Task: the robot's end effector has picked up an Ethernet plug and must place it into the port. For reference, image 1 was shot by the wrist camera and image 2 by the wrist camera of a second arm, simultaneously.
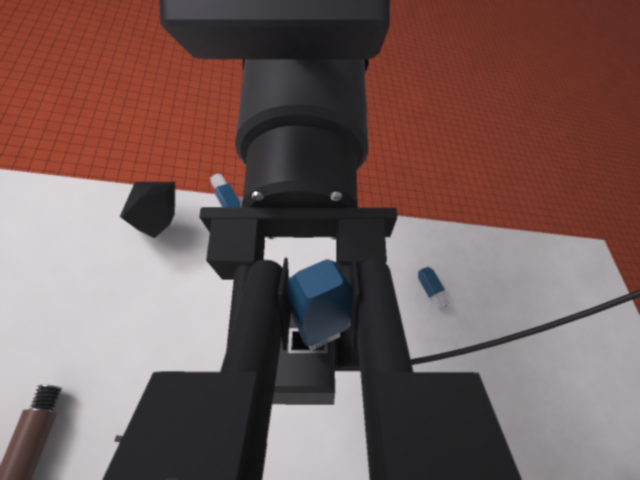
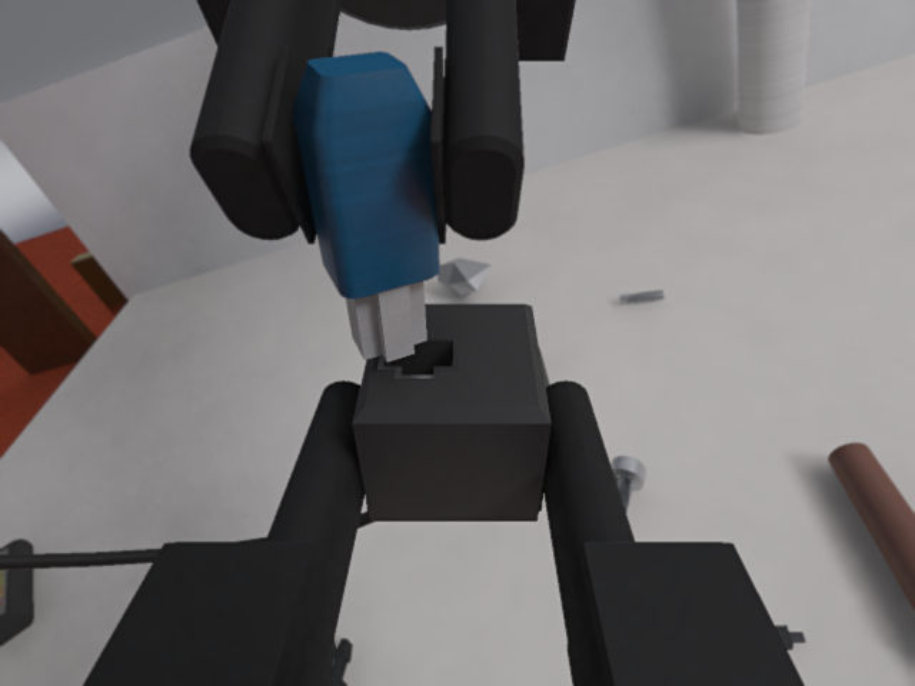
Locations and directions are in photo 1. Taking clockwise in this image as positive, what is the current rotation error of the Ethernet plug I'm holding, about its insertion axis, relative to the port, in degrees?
-26.7°

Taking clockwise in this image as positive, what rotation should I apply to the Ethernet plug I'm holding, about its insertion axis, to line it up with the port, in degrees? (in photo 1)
+26.7°

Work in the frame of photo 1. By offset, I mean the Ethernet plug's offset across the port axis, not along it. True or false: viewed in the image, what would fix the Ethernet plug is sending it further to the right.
False

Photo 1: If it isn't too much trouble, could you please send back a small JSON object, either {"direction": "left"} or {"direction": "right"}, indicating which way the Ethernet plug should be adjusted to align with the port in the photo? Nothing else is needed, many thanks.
{"direction": "left"}

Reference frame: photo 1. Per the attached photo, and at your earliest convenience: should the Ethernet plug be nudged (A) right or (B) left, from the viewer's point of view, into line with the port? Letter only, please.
B

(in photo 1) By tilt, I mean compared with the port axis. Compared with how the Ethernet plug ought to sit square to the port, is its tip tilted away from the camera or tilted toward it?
Toward it

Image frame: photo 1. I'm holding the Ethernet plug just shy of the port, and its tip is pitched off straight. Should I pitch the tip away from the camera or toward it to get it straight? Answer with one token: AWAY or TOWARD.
AWAY

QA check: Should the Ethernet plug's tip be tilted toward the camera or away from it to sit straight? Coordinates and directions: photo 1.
The tip should be tilted 2.1° away from the camera.
